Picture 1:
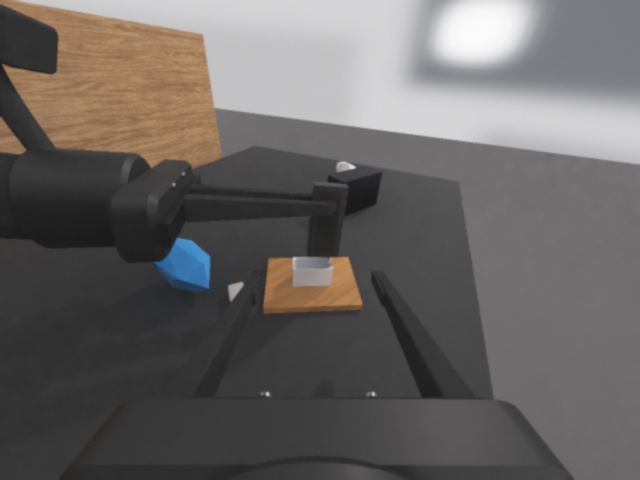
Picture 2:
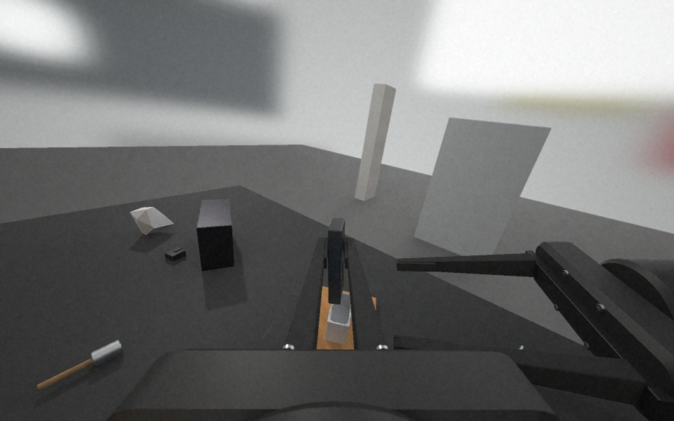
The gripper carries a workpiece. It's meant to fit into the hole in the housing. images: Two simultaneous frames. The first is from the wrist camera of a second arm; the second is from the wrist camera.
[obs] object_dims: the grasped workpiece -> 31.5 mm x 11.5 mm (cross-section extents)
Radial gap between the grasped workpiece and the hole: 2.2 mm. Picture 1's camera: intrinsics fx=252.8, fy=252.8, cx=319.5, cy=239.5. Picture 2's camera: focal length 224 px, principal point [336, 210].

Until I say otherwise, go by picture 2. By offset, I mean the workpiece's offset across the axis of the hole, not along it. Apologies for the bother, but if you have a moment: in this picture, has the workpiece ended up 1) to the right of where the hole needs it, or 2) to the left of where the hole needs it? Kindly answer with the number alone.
2

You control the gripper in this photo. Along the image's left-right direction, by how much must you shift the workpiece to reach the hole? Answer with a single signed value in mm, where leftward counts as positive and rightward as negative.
-7 mm

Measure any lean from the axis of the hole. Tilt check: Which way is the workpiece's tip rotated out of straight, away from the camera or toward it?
The tip is rotated 4° toward the camera.

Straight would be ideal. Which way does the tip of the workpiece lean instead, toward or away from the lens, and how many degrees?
Toward the lens, 4°

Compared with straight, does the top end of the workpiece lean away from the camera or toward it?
away

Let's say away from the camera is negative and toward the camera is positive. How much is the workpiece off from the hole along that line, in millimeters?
-11 mm

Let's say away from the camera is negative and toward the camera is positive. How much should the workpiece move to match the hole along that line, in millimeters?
+11 mm

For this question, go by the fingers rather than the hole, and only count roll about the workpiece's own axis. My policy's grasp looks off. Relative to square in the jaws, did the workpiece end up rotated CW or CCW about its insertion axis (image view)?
CW

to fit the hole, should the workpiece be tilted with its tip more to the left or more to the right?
left

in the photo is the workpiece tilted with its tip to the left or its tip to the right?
right

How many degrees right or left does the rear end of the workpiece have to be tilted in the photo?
7° right.
